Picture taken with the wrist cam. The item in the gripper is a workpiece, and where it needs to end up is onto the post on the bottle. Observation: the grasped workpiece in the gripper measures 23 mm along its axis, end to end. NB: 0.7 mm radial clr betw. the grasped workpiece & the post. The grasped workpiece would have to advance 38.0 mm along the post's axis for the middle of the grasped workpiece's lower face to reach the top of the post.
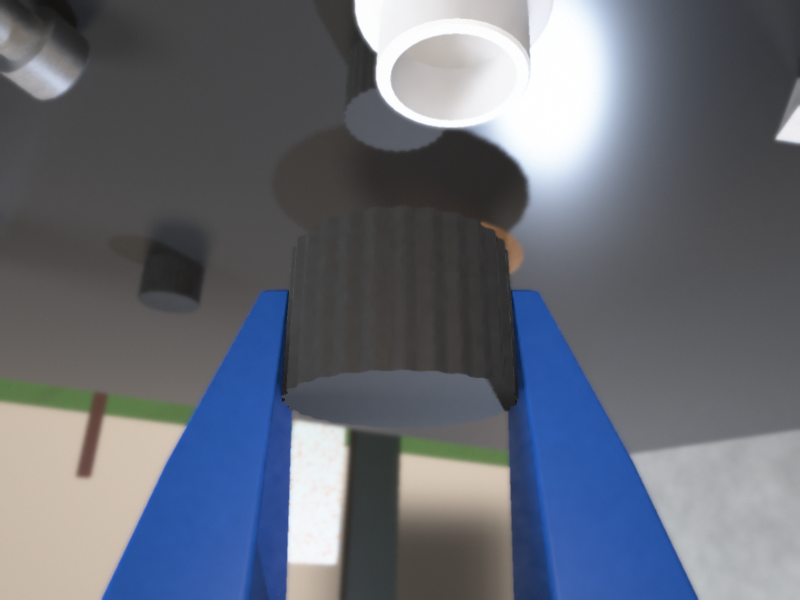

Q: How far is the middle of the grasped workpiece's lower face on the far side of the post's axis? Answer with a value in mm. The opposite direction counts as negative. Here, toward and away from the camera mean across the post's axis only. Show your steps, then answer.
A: Leading end at (400, 261), post at (453, 80)
Gap along the axis ≈ 38.0 mm
Pushed straight on, it lands at (407, 69)
Its miss has a component of 11.1 px nearer to the camera
Scale that way ≈ 3.85 px/mm
Offset = 11.1 / 3.85 = 2.9 mm
So: -2.9
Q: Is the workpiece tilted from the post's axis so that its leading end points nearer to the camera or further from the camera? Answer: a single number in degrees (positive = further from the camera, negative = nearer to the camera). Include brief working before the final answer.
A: If it were straight, the workpiece would be seen about 65° from end-on
It's seen about 64° from end-on
Its back end leans 65 - 64 = 1° nearer to the camera, so its leading end points further from the camera
So: 1
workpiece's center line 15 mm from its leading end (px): (400, 352)
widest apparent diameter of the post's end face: 149 px
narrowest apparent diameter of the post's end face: 102 px
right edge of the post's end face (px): (527, 81)
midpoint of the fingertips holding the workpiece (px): (400, 296)
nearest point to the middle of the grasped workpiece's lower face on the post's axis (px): (452, 270)
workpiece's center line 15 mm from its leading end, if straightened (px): (396, 352)
